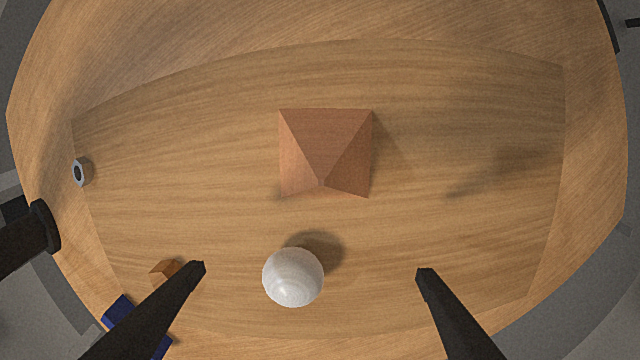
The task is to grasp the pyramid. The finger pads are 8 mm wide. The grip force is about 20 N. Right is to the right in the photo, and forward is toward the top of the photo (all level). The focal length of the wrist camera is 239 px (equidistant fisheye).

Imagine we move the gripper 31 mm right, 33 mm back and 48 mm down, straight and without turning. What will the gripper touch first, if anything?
The ball

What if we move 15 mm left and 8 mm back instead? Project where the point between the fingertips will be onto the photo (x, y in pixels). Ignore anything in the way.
(276, 287)

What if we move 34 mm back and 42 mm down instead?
(313, 276)

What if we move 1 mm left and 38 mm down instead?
(310, 235)

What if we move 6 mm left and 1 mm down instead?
(293, 273)

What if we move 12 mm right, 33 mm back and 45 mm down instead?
(330, 272)

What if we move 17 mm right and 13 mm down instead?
(341, 261)

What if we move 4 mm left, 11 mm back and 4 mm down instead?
(300, 286)
